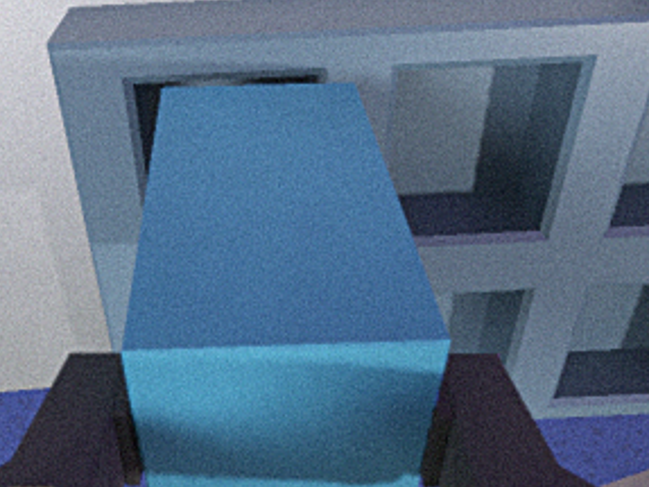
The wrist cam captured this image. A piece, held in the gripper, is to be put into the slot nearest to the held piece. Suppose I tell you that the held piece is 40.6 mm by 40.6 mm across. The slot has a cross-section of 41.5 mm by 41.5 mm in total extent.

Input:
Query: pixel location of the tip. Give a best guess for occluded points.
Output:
(259, 175)

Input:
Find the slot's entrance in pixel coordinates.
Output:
(230, 172)

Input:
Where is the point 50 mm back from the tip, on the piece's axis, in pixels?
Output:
(270, 302)

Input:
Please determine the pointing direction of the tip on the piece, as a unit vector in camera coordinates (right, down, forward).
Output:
[-0.04, -0.70, 0.71]

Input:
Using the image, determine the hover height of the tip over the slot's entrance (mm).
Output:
8.1 mm

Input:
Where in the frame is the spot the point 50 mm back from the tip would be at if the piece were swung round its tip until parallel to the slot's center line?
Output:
(269, 294)

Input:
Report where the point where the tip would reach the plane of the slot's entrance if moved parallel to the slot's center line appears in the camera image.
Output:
(258, 161)

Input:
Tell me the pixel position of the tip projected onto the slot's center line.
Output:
(230, 187)

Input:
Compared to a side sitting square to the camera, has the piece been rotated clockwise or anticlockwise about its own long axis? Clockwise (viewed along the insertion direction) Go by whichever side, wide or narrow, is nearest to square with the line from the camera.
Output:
Clockwise

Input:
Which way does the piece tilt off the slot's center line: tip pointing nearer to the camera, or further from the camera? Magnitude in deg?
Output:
Nearer, 2 degrees

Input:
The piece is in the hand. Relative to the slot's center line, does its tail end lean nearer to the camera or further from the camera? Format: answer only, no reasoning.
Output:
Further

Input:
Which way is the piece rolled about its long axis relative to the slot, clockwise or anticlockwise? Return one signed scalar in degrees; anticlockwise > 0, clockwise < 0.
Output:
-1

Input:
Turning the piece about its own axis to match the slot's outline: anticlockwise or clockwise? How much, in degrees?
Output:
Anticlockwise, 1 degree

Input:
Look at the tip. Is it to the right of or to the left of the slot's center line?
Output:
Right

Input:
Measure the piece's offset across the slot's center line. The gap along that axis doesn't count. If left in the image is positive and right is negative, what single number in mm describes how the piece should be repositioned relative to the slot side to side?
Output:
+6.8 mm

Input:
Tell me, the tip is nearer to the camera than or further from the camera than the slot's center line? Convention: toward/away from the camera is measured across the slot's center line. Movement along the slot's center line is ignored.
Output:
Nearer
